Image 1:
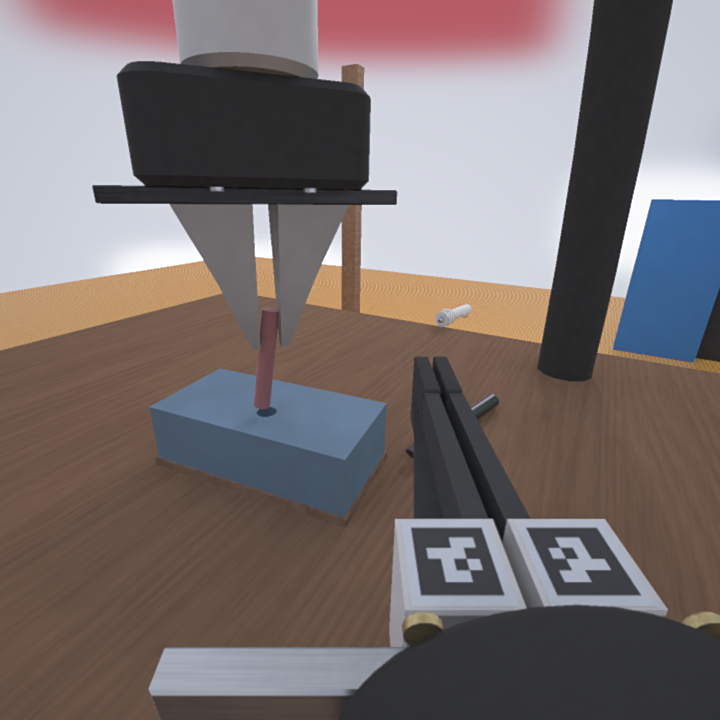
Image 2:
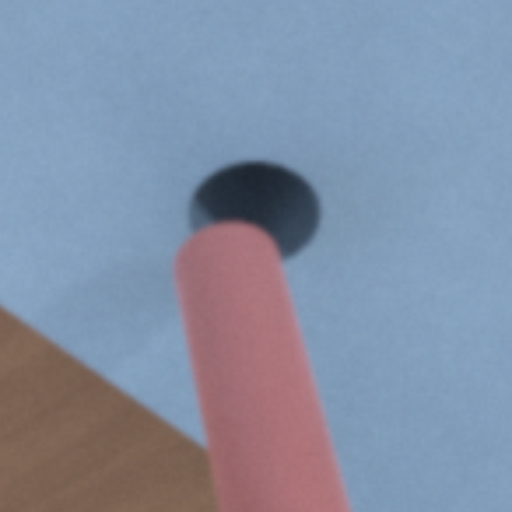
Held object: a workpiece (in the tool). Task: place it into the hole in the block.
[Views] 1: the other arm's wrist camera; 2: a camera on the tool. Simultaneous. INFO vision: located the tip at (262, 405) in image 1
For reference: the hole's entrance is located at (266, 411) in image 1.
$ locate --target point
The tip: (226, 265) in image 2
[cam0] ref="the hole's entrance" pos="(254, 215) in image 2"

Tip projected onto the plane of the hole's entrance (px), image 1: (262, 413)
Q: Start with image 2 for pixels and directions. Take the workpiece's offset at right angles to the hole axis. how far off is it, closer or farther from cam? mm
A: farther, 1.0 mm
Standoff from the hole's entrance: 4.6 mm
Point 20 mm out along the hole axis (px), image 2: (259, 404)
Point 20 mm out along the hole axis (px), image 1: (263, 374)
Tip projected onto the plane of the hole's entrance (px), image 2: (225, 226)
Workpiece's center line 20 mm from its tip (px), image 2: (274, 465)
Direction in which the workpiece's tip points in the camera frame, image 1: [-0.15, 0.94, 0.31]
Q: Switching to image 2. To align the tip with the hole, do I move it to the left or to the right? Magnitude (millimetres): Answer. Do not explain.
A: Right, 2.1 mm
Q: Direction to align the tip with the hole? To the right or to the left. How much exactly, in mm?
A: Right, 2.1 mm
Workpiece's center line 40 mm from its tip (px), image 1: (269, 326)
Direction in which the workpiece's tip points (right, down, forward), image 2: [-0.16, -0.56, 0.81]
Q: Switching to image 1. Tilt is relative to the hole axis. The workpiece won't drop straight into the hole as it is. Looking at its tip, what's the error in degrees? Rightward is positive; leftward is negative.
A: -8°
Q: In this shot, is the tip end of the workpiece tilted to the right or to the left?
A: It's tilted to the left.
